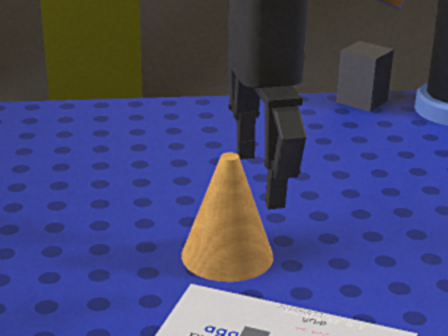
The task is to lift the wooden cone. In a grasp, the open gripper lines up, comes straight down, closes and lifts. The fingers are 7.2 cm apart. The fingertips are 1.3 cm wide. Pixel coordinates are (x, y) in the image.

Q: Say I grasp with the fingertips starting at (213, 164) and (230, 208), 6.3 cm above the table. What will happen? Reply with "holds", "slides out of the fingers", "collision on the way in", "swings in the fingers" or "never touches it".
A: holds
